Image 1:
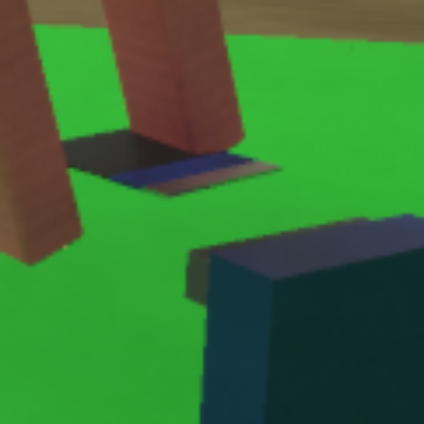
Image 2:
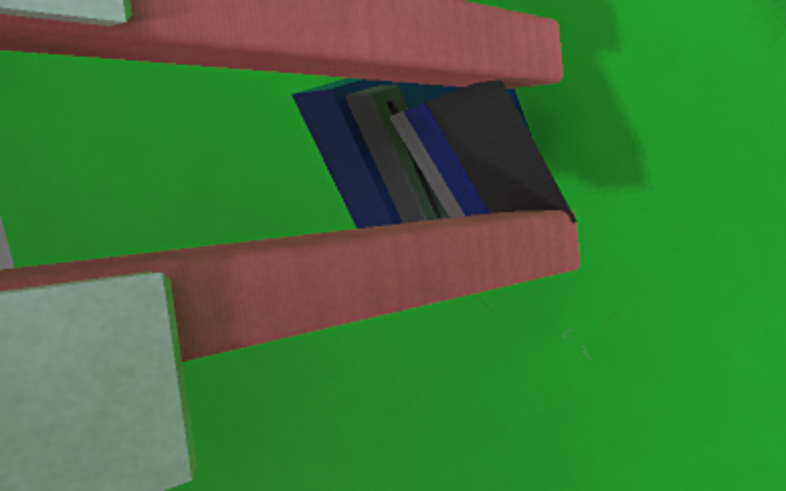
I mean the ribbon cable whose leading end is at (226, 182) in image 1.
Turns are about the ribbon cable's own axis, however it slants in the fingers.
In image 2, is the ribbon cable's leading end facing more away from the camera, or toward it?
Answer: away

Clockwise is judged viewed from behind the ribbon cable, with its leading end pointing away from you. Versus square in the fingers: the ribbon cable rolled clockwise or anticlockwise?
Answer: anticlockwise

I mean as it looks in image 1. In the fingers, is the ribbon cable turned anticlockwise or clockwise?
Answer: clockwise
